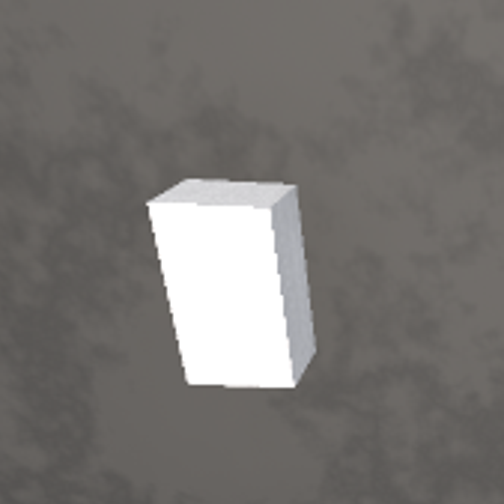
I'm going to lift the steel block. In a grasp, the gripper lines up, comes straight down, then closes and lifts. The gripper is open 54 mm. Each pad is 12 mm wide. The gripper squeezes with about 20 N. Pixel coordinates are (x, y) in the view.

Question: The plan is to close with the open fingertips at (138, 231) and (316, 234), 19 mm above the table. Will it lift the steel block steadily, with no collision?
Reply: Yes.
